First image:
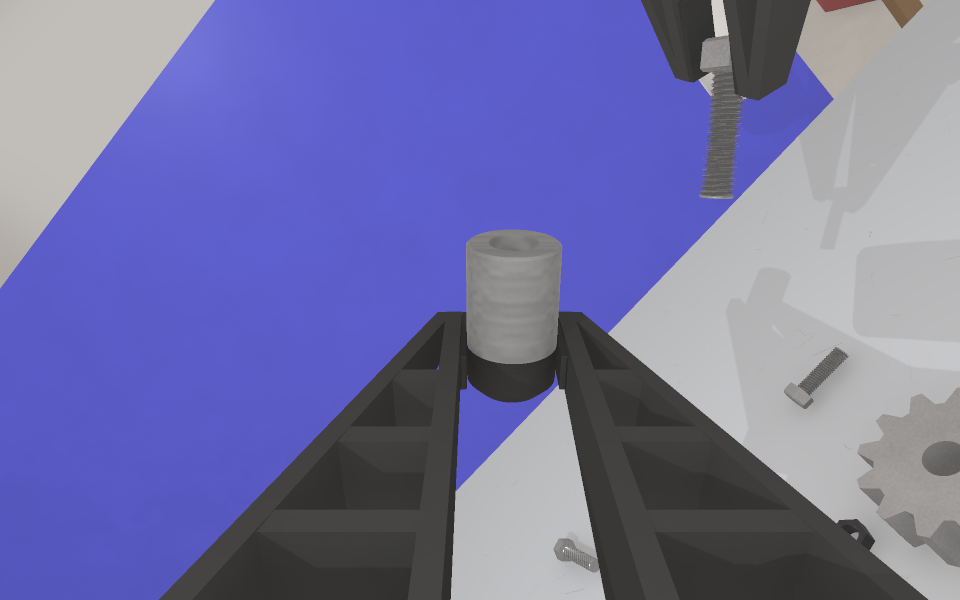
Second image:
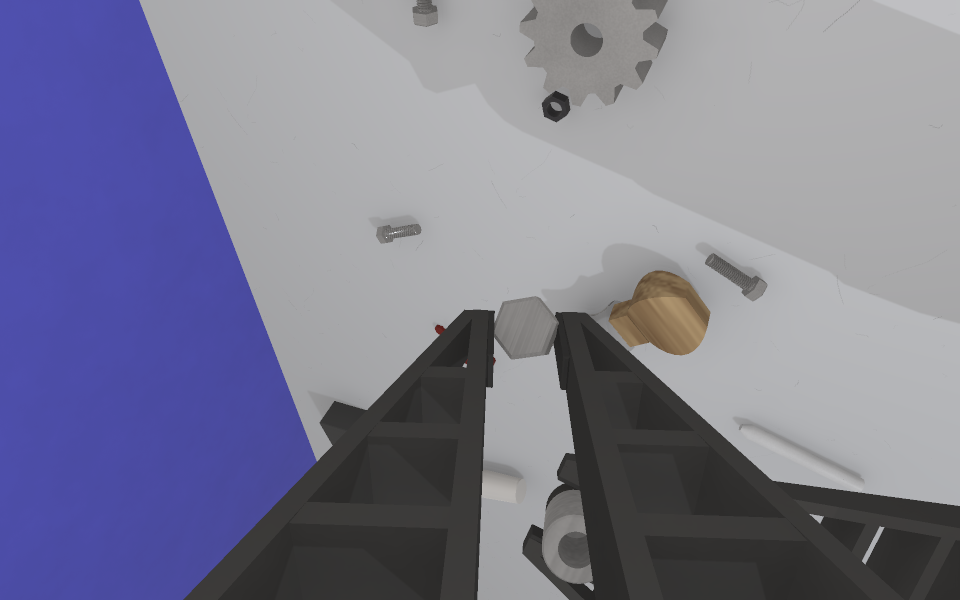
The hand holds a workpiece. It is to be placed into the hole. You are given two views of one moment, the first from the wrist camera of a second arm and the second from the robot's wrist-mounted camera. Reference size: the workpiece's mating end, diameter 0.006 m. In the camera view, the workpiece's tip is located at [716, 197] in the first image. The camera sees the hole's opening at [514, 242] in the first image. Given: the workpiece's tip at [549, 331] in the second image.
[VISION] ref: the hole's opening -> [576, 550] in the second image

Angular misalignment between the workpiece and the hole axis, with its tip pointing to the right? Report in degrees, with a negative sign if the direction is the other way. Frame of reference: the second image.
+7

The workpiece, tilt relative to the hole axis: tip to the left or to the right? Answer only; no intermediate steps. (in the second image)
right

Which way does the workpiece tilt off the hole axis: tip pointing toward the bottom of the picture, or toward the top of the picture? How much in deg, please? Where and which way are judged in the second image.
down, 4 deg

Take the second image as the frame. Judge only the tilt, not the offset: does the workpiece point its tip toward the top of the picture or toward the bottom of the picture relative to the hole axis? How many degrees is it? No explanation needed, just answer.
down, 4 deg

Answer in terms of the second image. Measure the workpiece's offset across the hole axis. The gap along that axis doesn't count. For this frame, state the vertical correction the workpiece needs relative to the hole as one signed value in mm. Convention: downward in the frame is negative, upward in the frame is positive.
-44 mm

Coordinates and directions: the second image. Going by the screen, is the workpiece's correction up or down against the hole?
The correction is down on the screen.

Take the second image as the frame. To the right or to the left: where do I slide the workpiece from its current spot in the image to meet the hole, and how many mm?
To the right, 5 mm

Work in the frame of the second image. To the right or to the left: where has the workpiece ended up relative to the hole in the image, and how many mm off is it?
To the left, 5 mm
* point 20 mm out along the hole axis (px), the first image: [517, 96]
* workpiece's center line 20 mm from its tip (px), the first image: [729, 79]
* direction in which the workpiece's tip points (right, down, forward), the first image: [-0.01, 0.97, 0.26]
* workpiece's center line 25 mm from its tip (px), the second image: [524, 328]
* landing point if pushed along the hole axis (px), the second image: [549, 331]
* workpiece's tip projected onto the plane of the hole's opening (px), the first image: [715, 202]

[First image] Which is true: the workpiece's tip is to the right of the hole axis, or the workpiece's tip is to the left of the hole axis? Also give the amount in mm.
right, 31 mm

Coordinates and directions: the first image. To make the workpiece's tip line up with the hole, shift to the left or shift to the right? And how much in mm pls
left, 31 mm
